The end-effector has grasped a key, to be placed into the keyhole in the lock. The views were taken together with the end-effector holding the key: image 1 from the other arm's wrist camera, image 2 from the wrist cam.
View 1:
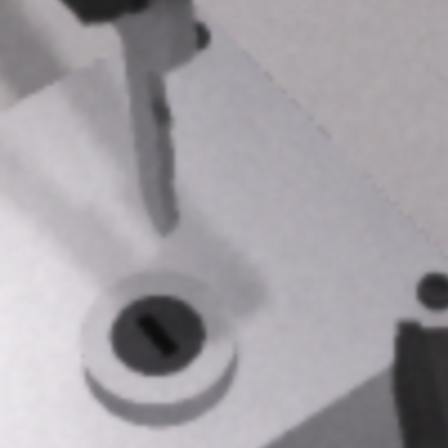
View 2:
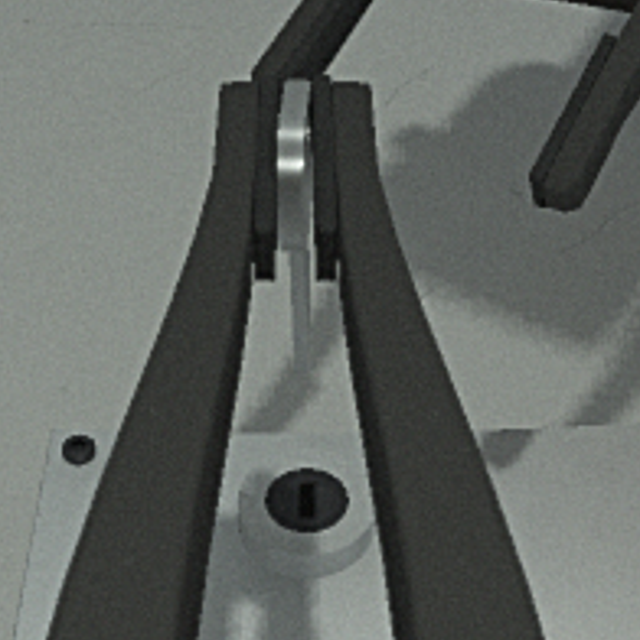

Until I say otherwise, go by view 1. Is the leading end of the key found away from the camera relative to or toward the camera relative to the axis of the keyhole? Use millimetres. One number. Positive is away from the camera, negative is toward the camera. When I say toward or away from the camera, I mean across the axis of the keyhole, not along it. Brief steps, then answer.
View 1: lower end at (164, 228), keyhole at (157, 335)
View 2: lower end at (303, 367), keyhole at (306, 500)
Let g be the gap along the axis, d the offset away from view 1's camera, and s the offset to the right in view 1
s ≈ 1.9 mm
In view 1 it looks 12.4 mm out along the axis: 0.53 g + 0.85 d - 0.01 s = 12.4
In view 2 it looks 18.4 mm out along the axis: 0.61 g - 0.69 d + 0.39 s = 18.4
Solving: g = 26.7 mm, d = -2.0 mm
Final answer: -2.0
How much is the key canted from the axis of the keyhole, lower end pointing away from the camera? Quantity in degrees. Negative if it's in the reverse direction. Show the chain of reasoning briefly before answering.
If it were straight, the key would be seen about 36° from end-on
It's seen about 42° from end-on
Its rear end leans 42 - 36 = 6° away from the camera, so its lower end points toward the camera
Final answer: -6
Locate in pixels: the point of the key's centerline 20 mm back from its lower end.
(150, 104)
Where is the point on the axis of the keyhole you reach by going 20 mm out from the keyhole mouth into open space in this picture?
(149, 247)
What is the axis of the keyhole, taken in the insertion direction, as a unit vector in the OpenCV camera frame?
[0.04, 0.57, 0.82]
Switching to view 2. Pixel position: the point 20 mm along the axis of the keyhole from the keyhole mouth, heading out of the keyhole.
(307, 413)
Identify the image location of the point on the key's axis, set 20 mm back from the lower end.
(300, 269)
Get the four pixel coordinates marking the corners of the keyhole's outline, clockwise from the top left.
(298, 481), (314, 481), (315, 518), (298, 518)
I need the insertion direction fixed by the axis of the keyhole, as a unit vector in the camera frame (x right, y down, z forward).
[0.00, 0.86, 0.51]
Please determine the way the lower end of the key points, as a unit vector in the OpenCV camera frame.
[0.03, 0.81, 0.58]
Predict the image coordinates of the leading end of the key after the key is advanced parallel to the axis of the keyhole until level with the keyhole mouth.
(303, 485)
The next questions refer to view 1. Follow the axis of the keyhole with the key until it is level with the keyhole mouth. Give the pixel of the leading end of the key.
(173, 347)
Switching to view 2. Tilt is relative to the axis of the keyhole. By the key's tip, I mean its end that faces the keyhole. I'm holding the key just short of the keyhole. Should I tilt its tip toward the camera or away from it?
Toward the camera.
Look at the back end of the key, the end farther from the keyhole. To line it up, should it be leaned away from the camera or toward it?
Away
